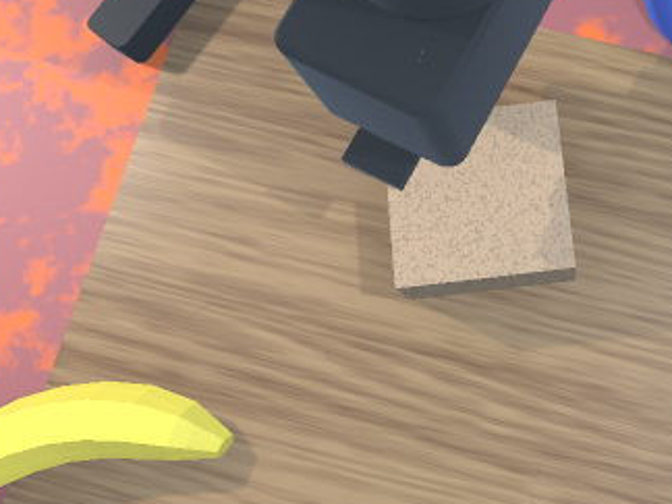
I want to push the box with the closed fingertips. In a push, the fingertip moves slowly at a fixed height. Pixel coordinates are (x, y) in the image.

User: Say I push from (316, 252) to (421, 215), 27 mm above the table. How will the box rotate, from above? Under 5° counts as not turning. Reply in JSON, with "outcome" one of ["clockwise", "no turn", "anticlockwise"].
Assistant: {"outcome": "no turn"}
